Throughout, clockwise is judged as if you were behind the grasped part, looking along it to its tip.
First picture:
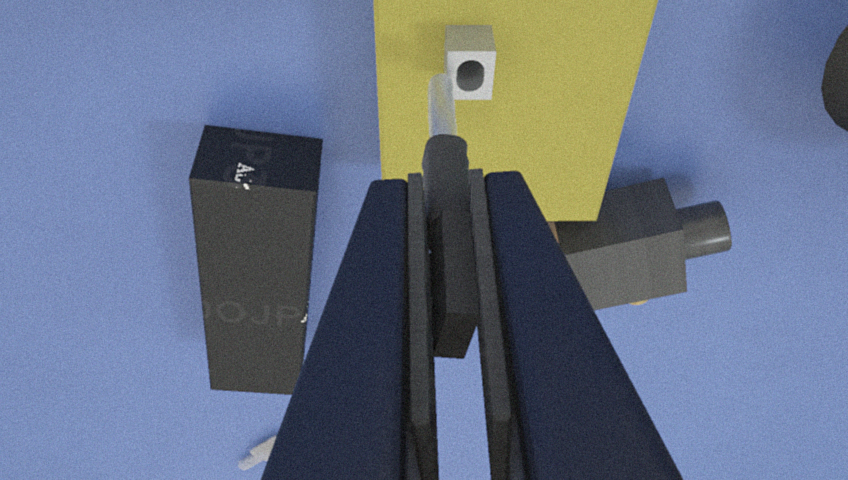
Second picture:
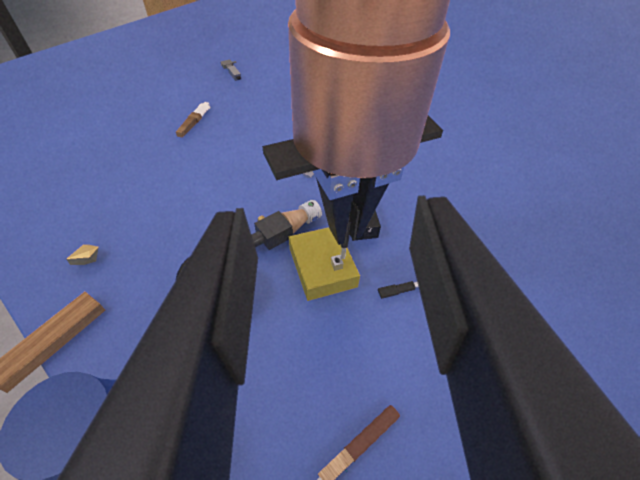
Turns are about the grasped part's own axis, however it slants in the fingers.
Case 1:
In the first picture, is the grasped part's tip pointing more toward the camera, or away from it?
Away
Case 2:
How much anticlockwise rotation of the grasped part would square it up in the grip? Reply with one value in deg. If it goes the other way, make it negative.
13
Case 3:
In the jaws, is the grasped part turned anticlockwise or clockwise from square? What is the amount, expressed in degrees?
13° clockwise
